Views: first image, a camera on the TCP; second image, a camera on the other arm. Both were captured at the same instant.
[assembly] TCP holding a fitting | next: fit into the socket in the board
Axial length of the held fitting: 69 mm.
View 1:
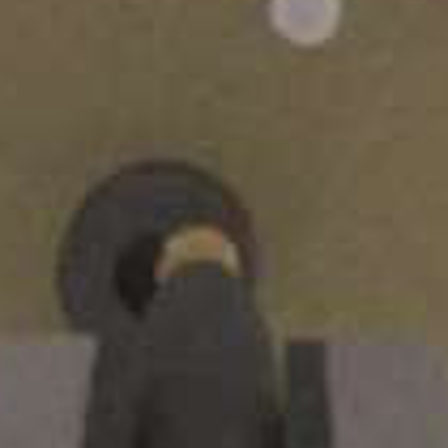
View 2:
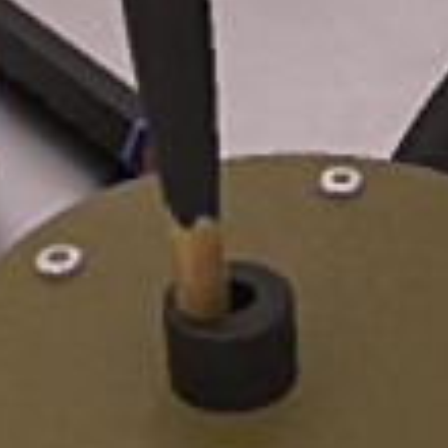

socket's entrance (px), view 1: x=156, y=276
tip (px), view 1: x=199, y=264
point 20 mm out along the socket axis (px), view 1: x=144, y=330
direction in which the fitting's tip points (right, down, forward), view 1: [-0.06, -0.06, 1.00]
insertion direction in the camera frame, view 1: [-0.03, -0.02, 1.00]
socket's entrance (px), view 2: x=228, y=296
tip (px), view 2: x=205, y=306
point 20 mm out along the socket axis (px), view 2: x=215, y=115
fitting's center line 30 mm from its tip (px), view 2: x=168, y=22
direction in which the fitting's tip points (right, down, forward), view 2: [0.04, 0.83, 0.56]
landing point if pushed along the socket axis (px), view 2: x=205, y=308
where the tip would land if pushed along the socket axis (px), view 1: x=199, y=264
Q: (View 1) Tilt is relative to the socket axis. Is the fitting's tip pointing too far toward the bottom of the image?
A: No
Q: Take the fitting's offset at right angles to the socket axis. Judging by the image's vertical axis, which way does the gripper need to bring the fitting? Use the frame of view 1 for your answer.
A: Down
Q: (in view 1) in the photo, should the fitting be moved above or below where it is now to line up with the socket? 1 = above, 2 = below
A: 2
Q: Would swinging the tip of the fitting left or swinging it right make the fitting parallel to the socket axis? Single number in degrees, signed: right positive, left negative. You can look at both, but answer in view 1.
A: 1.7
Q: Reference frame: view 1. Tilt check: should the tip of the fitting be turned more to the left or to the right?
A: right
